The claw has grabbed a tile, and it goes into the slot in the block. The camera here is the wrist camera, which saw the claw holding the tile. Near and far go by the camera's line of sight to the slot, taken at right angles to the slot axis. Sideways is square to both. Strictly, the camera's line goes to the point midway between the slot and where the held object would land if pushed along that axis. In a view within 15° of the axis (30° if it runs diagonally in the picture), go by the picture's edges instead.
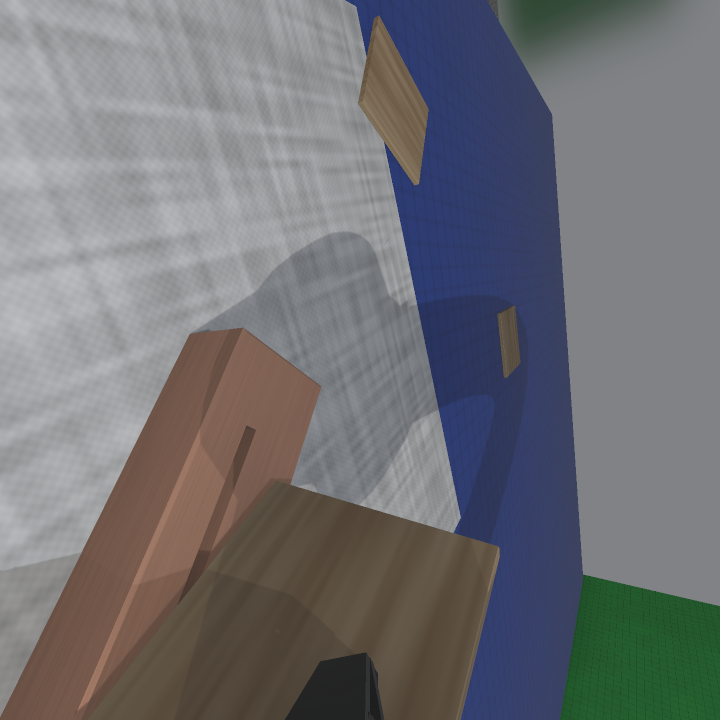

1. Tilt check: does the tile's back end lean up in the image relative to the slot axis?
no

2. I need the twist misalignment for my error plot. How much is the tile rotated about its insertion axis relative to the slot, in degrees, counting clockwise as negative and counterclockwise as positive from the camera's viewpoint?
-28.0°

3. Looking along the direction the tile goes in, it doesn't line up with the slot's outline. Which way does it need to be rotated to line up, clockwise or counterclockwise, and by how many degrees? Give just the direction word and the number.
counterclockwise 28.0

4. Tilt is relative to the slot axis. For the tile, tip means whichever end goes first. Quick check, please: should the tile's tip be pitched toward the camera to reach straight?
No

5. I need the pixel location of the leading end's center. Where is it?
(191, 593)

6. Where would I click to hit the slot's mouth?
(202, 556)

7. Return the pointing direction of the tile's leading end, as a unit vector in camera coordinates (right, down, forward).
[-0.87, -0.08, 0.49]

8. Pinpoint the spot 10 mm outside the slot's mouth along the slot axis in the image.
(231, 568)

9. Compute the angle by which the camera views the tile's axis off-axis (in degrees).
48.9°

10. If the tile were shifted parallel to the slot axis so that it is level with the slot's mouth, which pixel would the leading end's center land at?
(184, 590)
